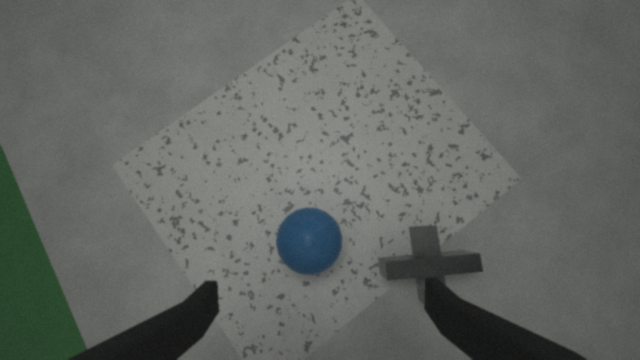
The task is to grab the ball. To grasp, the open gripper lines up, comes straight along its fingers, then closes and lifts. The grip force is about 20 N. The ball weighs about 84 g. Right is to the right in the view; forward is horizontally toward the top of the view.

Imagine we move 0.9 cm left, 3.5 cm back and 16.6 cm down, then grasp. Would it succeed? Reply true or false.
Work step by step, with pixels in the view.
Open fingertips: [268, 290] and [355, 289]
Their height above the table: 2.9 cm
Way in: clear.
Between the pads: nothing. They close 0.8 cm to the side of it.
Answer: false
